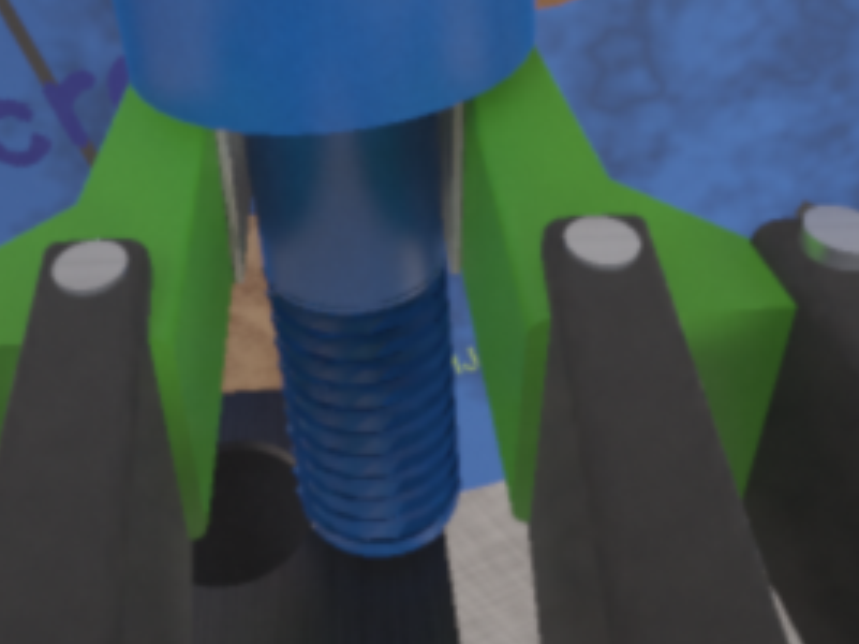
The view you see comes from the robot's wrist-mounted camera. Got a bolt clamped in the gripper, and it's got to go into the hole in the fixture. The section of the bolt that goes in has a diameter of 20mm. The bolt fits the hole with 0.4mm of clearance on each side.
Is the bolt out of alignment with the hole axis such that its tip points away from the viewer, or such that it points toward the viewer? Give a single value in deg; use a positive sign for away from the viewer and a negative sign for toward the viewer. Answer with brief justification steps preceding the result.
If it were straight, the bolt would be seen about 38° from end-on
It's seen about 42° from end-on
Its back end leans 42 - 38 = 4° away from the viewer, so its tip points toward the viewer
Answer: -4
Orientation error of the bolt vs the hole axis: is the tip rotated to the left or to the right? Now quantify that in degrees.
1° right
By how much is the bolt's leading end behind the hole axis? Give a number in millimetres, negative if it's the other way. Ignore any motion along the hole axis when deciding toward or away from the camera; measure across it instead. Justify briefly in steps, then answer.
Tip at (381, 489), hole at (230, 508)
Gap along the axis ≈ 2.4 mm
Pushed straight in, it lands at (382, 502)
Its miss has a component of 19.1 px toward the viewer
Scale that way ≈ 6.98 px/mm
Offset = 19.1 / 6.98 = 2.7 mm
Answer: -2.7
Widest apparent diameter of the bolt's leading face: 149 px
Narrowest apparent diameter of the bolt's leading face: 121 px
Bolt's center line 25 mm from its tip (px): (362, 326)
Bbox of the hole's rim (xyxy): [145, 440, 313, 587]
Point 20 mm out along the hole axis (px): (209, 391)
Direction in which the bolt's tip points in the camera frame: [0.10, 0.90, 0.43]
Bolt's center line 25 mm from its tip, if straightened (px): (370, 334)
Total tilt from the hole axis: 4°
